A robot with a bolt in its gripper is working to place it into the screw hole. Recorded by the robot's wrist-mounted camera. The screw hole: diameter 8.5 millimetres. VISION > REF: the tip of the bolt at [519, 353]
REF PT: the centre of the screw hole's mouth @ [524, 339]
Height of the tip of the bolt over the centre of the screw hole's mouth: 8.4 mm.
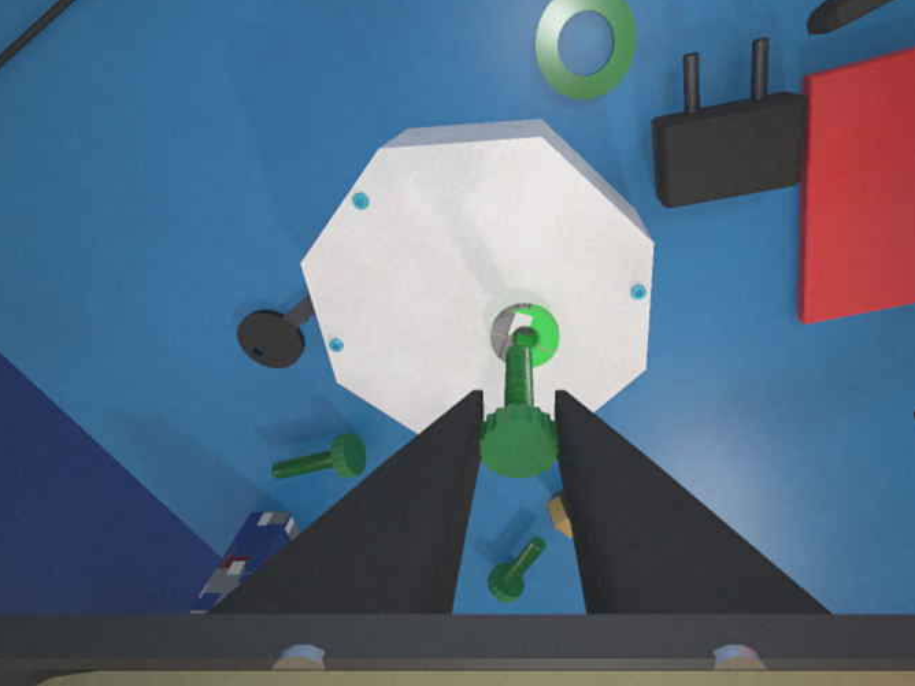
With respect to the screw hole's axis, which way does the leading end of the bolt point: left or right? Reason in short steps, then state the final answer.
Leading end at [519, 353]
30 mm back along its center line: [518, 423]
If it were straight, that would be at [514, 416]
The difference has a component of 4.4 px right
At about 4.03 px/mm, that's 4.4 / 4.03 = 1.1 mm
Its rear end leans asin(1.1 / 30) = 2° that way, so its leading end points left
=> left
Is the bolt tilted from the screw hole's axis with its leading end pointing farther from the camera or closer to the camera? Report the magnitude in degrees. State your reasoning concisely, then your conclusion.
If it were straight, the bolt would be seen about 31° from end-on
It's seen about 36° from end-on
Its rear end leans 36 - 31 = 5° farther from the camera, so its leading end points closer to the camera
=> 5° closer
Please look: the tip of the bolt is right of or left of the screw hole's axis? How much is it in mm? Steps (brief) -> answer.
Leading end at [519, 353], screw hole at [524, 339]
Gap along the axis ≈ 8.4 mm
Pushed straight in, it lands at [519, 339]
Its miss has a component of 5.0 px left
Scale that way ≈ 3.22 px/mm
Offset = 5.0 / 3.22 = 1.6 mm
=> 1.6 mm left
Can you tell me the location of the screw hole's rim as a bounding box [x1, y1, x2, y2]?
[511, 327, 538, 351]
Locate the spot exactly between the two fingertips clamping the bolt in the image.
[519, 416]
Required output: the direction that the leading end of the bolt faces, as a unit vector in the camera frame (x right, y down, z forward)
[0.00, -0.58, 0.81]
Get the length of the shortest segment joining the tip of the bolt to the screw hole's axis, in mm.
1.5
